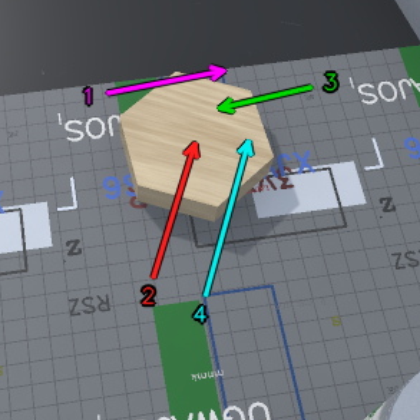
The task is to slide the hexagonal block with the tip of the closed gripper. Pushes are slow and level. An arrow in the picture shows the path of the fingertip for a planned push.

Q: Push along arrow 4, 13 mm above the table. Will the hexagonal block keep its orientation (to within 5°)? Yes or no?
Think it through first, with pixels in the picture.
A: The push goes from [205, 295] to [248, 141].
In the picture, it goes mostly up.
The center of mass is at [194, 145]. Projected to the push's height, it's at [195, 140].
The push's line passes right of the center of mass.
Pushing up, right of the center of mass, turns it counterclockwise.
Answer: No
